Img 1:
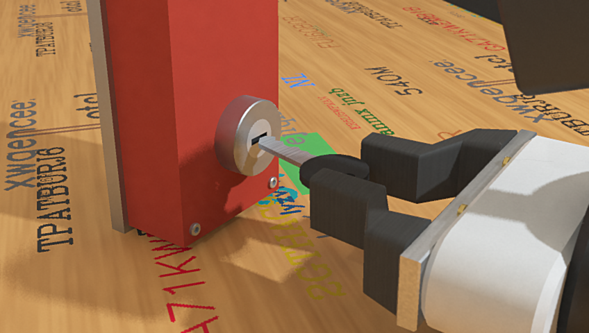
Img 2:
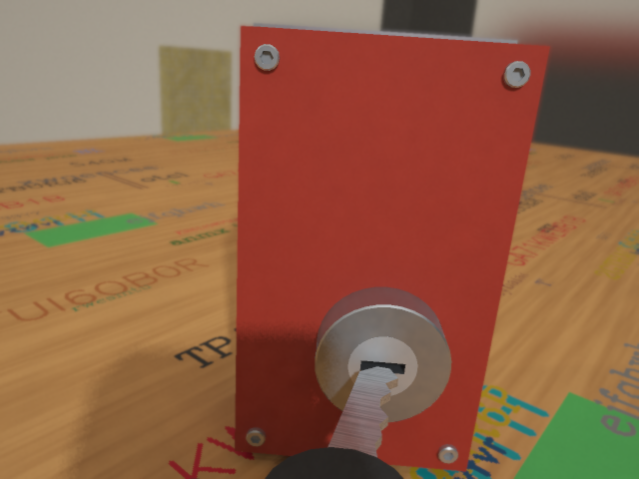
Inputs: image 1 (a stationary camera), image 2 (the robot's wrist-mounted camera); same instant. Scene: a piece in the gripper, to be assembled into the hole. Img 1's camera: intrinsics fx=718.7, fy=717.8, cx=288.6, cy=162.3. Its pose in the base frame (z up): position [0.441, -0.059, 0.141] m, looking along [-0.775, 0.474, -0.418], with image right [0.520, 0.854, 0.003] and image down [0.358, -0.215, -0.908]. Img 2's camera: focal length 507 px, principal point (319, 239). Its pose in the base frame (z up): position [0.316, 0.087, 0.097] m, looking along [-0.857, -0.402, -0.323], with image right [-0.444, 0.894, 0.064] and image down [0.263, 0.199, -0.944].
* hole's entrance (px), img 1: (259, 138)
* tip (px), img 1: (262, 139)
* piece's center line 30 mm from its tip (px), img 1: (317, 165)
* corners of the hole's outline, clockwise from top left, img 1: (251, 139), (266, 131), (266, 137), (251, 145)
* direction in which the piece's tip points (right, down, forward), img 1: [-0.65, -0.32, 0.69]
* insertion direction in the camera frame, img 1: [-0.82, -0.24, 0.52]
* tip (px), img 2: (383, 371)
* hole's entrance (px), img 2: (382, 367)
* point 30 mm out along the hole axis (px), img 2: (395, 472)
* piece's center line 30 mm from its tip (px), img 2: (349, 471)
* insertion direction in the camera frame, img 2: [0.05, -0.32, 0.95]
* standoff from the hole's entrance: 1.7 mm
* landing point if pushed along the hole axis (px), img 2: (382, 367)
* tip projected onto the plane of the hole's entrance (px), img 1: (259, 138)

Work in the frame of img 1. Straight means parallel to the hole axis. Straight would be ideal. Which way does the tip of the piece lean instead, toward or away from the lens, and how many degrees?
Away from the lens, 13°

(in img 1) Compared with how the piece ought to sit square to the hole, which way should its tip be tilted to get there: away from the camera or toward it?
Toward it

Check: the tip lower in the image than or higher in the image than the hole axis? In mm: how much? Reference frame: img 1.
0.0 mm

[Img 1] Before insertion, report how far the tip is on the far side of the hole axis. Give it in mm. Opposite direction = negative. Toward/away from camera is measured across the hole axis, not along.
0.0

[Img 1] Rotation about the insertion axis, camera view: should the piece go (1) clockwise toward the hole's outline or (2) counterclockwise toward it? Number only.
1

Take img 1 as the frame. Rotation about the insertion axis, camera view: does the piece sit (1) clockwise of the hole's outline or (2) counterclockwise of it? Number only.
2

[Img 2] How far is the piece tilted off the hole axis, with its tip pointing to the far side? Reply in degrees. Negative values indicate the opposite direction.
3

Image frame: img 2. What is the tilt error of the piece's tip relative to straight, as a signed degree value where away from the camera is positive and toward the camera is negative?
+3°
